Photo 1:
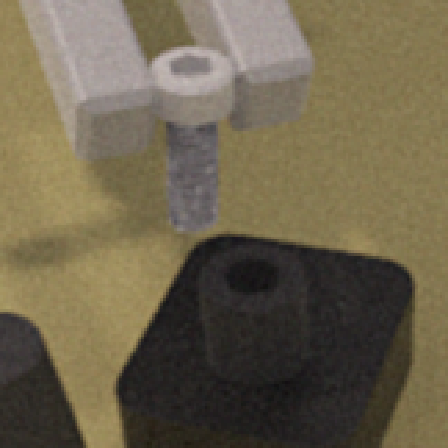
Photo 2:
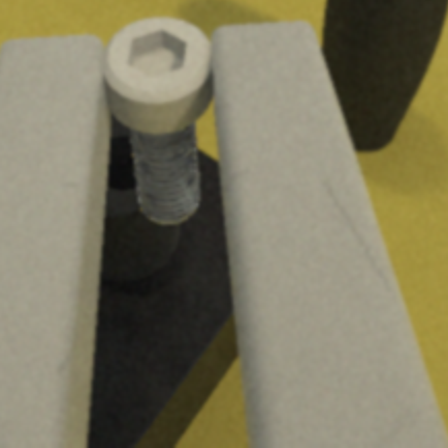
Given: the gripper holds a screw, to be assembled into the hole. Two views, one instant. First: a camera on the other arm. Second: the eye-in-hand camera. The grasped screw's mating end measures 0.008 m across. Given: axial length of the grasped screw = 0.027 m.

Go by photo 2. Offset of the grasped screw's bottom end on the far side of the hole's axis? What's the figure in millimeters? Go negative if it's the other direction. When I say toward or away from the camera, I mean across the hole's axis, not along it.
-9.6

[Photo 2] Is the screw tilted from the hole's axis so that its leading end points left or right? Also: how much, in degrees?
Right, 4.7 degrees

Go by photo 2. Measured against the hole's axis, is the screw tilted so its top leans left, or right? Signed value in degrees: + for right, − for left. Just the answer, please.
-4.7

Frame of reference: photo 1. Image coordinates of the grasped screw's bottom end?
(193, 218)

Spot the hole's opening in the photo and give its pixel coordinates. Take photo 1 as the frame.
(252, 275)

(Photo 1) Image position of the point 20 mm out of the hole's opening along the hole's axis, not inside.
(243, 168)

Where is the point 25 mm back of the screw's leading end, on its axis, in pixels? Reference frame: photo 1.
(191, 76)

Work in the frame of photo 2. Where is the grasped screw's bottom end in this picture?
(169, 197)

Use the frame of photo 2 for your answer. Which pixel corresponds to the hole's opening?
(124, 162)

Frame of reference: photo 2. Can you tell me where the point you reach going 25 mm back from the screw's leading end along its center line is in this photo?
(158, 63)

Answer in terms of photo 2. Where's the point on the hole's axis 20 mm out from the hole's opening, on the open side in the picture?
(125, 62)

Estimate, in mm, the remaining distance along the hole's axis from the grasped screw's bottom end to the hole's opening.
6.0 mm

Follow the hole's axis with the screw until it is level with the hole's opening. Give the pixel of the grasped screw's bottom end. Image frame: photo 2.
(167, 225)

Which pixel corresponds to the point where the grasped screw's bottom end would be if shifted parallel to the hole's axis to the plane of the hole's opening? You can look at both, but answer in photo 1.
(197, 248)

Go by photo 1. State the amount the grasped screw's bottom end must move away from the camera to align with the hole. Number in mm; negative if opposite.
-7.8
